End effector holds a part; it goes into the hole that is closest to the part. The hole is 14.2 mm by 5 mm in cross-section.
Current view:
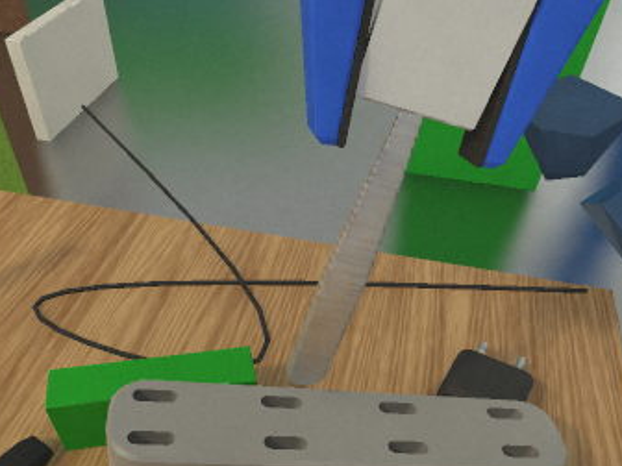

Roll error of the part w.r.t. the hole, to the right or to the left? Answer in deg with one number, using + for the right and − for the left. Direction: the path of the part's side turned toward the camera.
-2
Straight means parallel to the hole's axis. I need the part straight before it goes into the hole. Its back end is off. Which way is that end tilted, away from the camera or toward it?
Away from the camera.
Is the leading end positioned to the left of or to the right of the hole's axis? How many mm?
Right, 4.5 mm
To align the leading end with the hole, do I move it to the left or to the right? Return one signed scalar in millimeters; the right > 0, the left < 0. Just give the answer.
-4.5
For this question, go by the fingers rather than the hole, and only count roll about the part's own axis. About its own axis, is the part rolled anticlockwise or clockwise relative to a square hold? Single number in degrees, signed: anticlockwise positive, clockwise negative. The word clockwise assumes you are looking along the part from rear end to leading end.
-1
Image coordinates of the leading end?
x=301, y=382
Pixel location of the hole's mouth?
x=281, y=402
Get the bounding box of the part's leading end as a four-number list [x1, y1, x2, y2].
[290, 378, 313, 385]
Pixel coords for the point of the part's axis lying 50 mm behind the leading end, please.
x=356, y=248
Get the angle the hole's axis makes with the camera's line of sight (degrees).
41°
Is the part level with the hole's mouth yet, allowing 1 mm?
No
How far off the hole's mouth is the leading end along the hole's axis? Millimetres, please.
10.6 mm
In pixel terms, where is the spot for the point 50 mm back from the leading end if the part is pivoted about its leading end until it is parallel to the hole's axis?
x=340, y=255
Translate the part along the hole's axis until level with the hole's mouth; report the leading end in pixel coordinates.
x=295, y=402
